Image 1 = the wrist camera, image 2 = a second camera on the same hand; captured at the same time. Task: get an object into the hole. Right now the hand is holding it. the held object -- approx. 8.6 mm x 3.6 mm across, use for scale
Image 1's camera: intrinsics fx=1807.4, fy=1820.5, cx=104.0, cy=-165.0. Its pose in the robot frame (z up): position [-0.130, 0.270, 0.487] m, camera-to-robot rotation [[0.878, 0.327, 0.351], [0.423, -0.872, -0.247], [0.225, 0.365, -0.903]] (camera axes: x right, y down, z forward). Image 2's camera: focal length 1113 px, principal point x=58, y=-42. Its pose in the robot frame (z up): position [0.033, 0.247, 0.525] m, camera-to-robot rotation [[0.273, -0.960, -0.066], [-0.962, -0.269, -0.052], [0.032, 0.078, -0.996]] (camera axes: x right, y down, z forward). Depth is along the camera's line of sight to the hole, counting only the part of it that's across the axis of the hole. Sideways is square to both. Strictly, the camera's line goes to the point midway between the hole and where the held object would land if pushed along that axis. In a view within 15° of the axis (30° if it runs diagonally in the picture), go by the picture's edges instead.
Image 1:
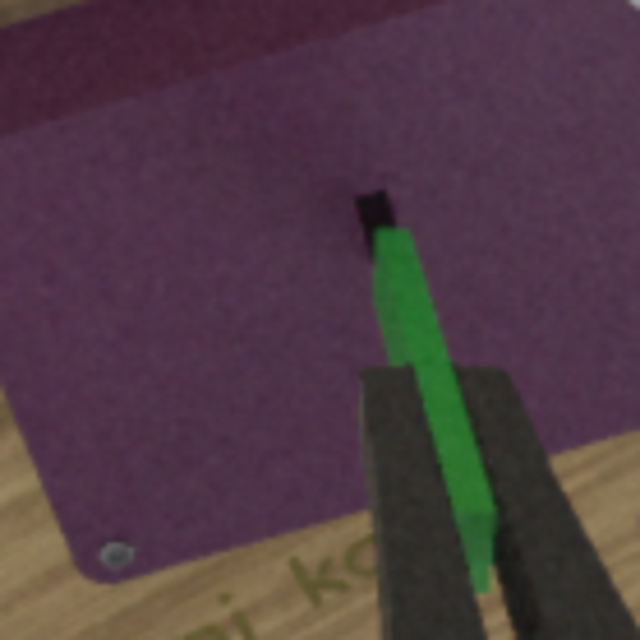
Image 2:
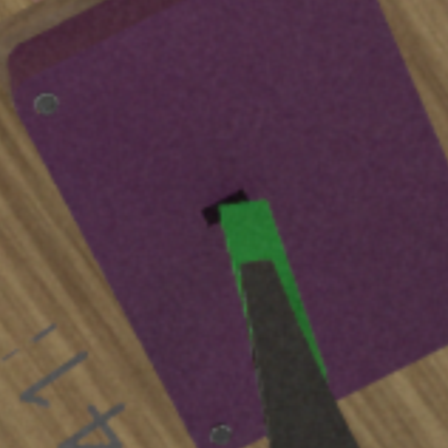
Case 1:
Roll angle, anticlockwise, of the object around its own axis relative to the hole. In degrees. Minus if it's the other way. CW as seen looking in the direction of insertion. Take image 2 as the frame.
-17
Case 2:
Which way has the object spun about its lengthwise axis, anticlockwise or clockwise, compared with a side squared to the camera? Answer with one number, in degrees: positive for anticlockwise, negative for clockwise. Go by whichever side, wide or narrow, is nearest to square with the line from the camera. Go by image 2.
-8
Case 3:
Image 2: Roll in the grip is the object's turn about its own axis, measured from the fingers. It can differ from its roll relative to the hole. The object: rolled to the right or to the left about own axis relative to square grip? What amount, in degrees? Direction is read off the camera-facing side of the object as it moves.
0 degrees
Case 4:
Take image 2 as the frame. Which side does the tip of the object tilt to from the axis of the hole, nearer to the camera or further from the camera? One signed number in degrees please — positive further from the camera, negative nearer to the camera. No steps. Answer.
-3
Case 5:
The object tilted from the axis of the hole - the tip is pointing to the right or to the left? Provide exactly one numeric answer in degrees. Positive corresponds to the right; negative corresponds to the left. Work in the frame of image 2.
8
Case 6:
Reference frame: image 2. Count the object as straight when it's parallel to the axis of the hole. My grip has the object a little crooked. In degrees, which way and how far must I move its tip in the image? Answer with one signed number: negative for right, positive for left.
8°
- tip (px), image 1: x=390, y=263
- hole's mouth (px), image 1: x=379, y=225
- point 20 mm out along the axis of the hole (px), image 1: x=423, y=343
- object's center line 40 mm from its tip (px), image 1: x=456, y=498
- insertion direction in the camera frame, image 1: [-0.09, -0.41, 0.91]
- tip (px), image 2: x=243, y=211
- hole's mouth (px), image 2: x=226, y=208
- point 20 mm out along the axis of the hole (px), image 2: x=255, y=258
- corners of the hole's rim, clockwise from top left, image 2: x=201, y=210, x=243, y=189, x=252, y=206, x=209, y=227
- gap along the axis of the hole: 3.8 mm
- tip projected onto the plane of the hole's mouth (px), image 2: x=238, y=203
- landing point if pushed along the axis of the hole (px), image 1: x=382, y=242
